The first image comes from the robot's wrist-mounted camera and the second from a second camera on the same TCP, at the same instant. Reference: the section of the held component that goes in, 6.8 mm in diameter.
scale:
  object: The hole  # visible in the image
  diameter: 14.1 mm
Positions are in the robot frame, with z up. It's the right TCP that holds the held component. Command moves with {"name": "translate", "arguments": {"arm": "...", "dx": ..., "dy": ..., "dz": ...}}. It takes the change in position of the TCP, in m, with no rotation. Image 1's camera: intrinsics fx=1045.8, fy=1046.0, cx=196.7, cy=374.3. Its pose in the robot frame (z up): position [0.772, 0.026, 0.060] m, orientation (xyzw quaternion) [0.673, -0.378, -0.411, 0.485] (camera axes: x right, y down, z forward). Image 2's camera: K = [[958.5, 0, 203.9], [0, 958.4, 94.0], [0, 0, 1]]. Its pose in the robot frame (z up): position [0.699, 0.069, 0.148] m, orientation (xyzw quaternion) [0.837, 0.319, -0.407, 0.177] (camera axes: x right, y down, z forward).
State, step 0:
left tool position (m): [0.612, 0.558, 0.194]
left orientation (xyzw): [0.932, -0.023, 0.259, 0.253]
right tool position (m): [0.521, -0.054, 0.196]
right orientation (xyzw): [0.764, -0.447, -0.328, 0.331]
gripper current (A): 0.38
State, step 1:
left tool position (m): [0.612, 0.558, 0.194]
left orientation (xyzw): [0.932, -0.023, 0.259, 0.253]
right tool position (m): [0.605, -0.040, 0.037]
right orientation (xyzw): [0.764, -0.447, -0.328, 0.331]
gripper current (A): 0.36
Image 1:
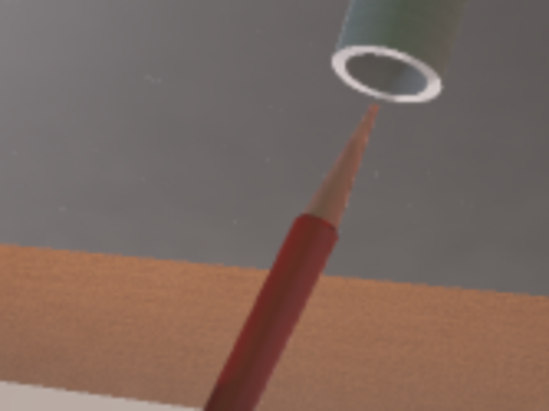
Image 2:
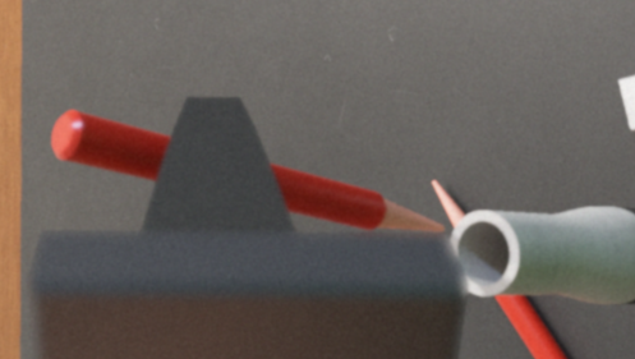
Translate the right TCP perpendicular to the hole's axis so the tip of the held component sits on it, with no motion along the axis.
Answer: {"name": "translate", "arguments": {"arm": "right", "dx": 0.011, "dy": 0.005, "dz": 0.001}}
